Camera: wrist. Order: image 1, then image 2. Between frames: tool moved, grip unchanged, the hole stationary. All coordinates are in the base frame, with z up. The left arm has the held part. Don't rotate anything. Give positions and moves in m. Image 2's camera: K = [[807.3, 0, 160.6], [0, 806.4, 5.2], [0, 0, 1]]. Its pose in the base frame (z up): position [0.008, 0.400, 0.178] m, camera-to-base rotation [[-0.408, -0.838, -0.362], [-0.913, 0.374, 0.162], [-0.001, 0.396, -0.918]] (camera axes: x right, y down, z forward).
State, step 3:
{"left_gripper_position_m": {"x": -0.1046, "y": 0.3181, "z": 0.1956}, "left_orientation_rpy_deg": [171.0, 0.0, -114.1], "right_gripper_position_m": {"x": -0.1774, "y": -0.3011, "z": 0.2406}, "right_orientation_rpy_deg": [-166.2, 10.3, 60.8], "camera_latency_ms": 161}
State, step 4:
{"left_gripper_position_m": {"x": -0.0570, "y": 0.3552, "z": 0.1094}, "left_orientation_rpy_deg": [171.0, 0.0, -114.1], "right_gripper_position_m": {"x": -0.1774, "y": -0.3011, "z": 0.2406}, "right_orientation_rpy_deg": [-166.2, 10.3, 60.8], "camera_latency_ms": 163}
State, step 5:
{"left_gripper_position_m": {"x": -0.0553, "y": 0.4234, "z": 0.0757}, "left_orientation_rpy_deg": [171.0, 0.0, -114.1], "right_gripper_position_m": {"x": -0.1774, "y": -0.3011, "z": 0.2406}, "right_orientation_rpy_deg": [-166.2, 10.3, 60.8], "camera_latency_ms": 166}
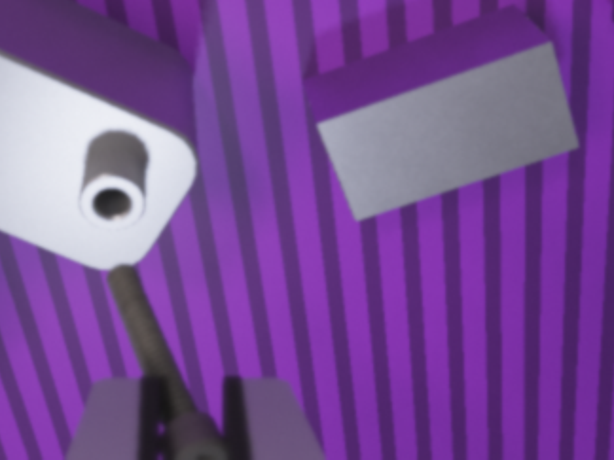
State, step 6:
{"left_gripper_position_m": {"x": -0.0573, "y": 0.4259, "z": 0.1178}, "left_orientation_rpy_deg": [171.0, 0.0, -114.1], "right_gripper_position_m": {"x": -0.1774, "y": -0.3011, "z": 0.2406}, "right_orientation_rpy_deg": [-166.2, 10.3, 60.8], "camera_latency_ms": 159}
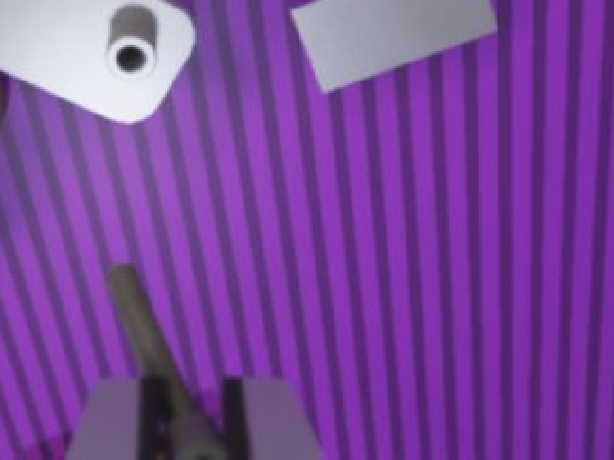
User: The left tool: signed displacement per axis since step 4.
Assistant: {"x": -0.0003, "y": 0.0707, "z": 0.0084}

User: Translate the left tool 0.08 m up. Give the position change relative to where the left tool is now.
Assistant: {"x": 0.0000, "y": 0.0000, "z": 0.0800}

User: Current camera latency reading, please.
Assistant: 159 ms
